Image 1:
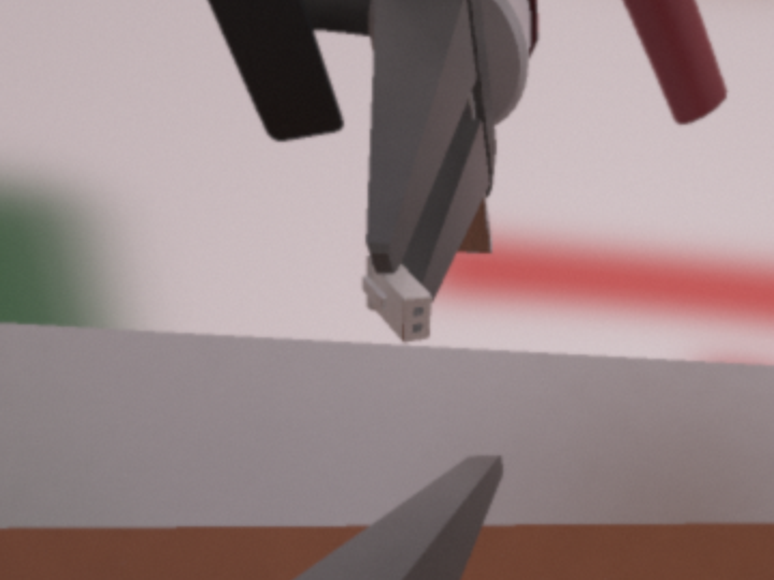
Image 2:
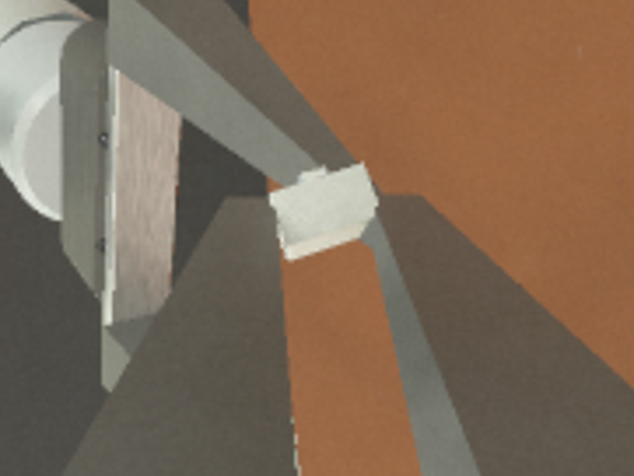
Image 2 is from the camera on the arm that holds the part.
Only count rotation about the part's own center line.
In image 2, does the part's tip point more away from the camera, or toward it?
away

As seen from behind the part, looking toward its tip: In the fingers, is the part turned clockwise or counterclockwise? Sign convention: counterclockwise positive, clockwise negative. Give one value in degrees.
17
